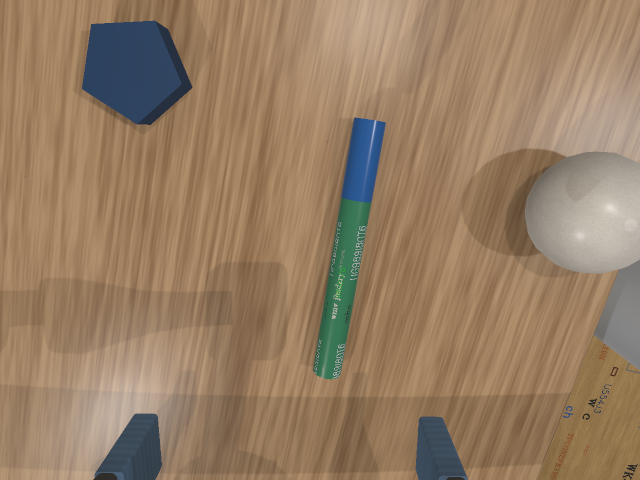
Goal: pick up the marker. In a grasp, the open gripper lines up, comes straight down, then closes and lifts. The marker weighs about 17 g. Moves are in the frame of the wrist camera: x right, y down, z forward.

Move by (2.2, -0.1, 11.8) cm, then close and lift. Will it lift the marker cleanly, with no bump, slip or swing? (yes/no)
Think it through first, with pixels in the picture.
Open fingertips: (272, 346) and (411, 348)
Their height above the table: 0.5 cm
Way in: clear.
The fingers overlap it by 1.1 cm from their tips.
Width at the pads: 1.6 cm
Once gripped, the pads press on it head-on.
Weight: about 17 g
Center of mass: (347, 253), 5.6 cm horizontally from the middle of where it's gripped
The pads can hold that.
Answer: yes

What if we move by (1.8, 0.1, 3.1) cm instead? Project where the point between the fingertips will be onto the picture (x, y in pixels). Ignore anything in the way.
(341, 408)

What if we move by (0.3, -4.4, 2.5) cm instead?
(302, 291)

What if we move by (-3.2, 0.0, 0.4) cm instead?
(188, 435)
